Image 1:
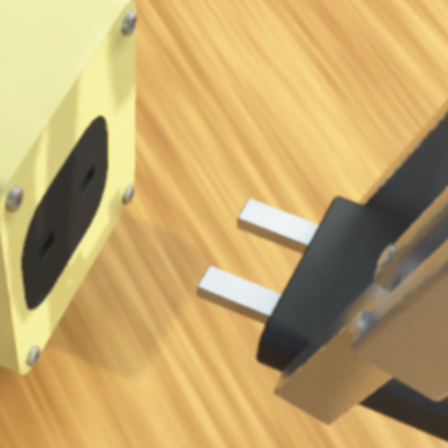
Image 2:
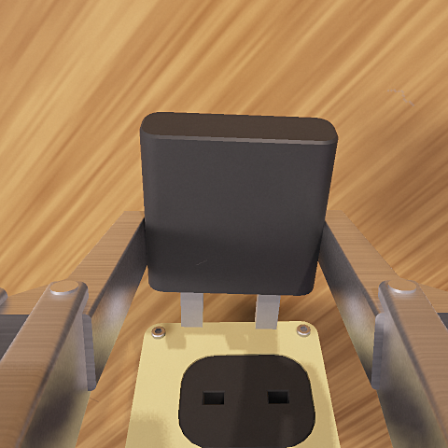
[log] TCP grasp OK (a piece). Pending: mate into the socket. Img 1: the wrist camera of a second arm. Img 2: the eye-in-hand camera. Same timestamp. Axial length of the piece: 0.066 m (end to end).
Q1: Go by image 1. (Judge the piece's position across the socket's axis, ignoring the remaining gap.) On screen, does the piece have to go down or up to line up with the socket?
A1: Down

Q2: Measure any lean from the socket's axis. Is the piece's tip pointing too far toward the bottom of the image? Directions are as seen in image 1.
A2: No

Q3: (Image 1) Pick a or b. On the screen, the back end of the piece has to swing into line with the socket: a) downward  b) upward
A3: b

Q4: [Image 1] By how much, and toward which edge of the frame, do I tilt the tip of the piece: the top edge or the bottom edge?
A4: 2° toward the bottom edge

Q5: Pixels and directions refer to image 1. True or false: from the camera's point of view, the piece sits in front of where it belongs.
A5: False

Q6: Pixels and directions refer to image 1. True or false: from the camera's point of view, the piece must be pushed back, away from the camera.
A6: False

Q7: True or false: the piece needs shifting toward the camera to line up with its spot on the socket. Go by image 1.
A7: True
